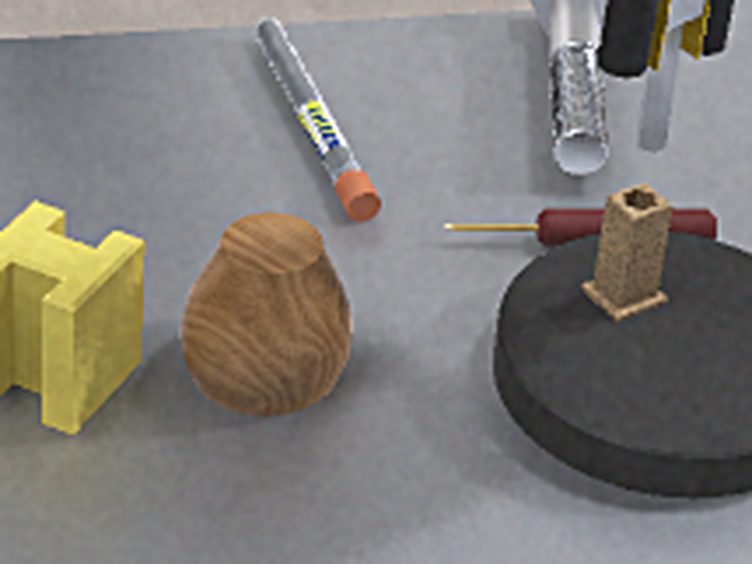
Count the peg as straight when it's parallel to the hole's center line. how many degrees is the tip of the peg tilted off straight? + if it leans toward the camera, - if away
-6°
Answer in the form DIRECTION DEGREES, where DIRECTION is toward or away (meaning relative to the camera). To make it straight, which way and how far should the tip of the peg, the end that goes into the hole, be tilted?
toward 6
